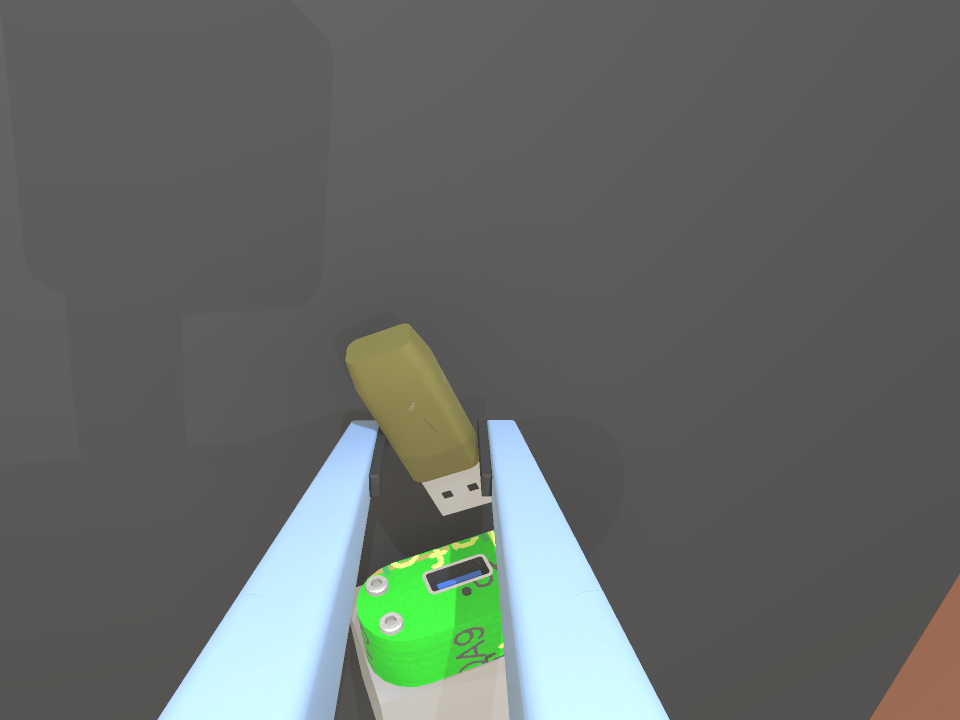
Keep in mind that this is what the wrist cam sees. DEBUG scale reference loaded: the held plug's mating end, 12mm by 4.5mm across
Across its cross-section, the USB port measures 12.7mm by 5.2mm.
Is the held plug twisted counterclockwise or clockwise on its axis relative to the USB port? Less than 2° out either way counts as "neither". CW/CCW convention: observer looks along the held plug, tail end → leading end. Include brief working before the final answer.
Across its leading end, its midline runs from [442, 508] to [498, 491]
Matched to the USB port, that would run from [444, 515] to [496, 484]
So it's rolled about 20° clockwise
Answer: Clockwise
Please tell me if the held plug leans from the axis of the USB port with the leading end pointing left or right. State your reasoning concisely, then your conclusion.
Leading end at [470, 500]
30 mm back along its center line: [408, 395]
If it were straight, that would be at [458, 374]
The difference has a component of 51.6 px left
At about 5.62 px/mm, that's 51.6 / 5.62 = 9.2 mm
Its tail end leans asin(9.2 / 30) = 18° that way, so its leading end points right
Answer: Right
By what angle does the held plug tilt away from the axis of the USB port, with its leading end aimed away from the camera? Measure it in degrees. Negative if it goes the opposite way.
+5
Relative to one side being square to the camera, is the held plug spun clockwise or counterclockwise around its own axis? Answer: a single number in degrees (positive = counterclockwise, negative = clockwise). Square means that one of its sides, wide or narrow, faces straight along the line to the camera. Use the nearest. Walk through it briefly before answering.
Across its leading end, its midline runs from [442, 508] to [498, 491]
Square to the camera, that would run from [444, 516] to [496, 484]
So it's rolled about 21° clockwise
Answer: -21
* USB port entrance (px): [457, 573]
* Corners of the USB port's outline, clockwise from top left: [425, 574], [481, 555], [490, 572], [432, 592]
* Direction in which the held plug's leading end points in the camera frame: [0.36, 0.72, 0.60]
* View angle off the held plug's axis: 45°
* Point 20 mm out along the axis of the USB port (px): [449, 501]
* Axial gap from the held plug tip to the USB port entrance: 18.2 mm
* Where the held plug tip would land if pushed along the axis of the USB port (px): [476, 565]
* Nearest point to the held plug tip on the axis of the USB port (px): [450, 508]
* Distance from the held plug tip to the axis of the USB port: 4.6 mm
